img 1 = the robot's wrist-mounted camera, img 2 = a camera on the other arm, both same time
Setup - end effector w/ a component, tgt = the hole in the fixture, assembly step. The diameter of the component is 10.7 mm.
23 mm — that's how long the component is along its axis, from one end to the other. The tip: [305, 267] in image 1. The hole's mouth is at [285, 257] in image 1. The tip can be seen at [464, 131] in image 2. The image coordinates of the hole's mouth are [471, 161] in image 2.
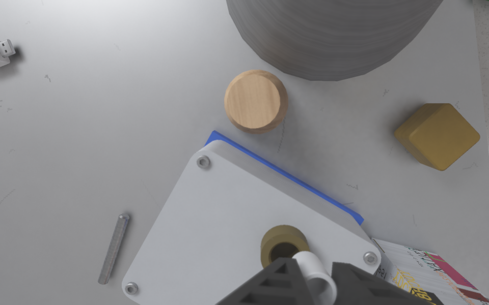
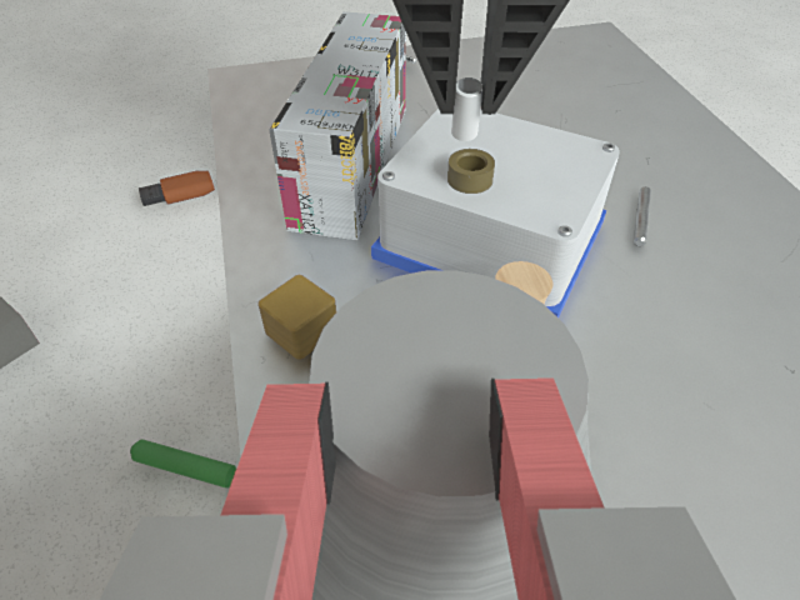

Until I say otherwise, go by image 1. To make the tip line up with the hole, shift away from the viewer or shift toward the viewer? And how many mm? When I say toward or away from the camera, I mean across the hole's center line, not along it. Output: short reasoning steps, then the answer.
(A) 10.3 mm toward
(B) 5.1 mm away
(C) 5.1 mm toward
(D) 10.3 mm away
Image 1: tip at [305, 267], hole at [285, 257]
Image 2: tip at [464, 131], hole at [471, 161]
Let g be the gap along the axis, d the offset away from image 1's camera, and s the offset to the right in image 1
s ≈ 6.4 mm
In image 1 it looks 3.6 mm out along the axis: 0.45 g + 0.89 d - 0.05 s = 3.6
In image 2 it looks 11.5 mm out along the axis: 0.83 g + 0.53 d - 0.21 s = 11.5
Solving: g = 18.7 mm, d = -5.1 mm
Answer: B

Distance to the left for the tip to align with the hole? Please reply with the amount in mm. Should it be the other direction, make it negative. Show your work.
Tip at [305, 267], hole at [285, 257]
Gap along the axis ≈ 18.8 mm
Pushed straight in, it lands at [299, 243]
Its miss has a component of 16.1 px to the right
Scale that way ≈ 2.51 px/mm
Offset = 16.1 / 2.51 = 6.4 mm
Answer: +6.4

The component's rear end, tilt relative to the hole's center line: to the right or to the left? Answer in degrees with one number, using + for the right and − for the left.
+3

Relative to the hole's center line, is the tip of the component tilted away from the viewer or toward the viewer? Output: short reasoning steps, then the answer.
Tip at [305, 267]
20 mm back along its center line: [315, 288]
If it were straight, that would be at [314, 303]
The difference has a component of 12.8 px toward the viewer
At about 3.32 px/mm, that's 12.8 / 3.32 = 3.9 mm
Its rear end leans asin(3.9 / 20) = 11° that way, so its tip points away from the viewer
Answer: away
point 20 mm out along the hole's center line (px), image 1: [289, 285]
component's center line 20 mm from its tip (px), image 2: [468, 92]
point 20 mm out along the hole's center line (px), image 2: [475, 120]
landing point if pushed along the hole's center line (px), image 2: [461, 170]

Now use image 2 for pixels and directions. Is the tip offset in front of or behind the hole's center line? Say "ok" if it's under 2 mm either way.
in front
